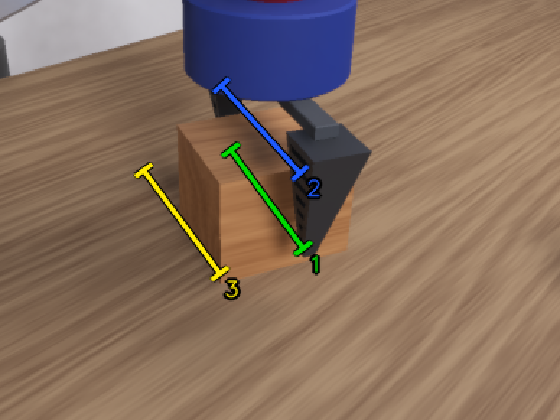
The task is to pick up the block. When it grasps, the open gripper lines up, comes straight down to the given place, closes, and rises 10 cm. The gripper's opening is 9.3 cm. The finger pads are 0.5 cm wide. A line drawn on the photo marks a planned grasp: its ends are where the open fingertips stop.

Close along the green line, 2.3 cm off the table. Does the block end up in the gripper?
Yes
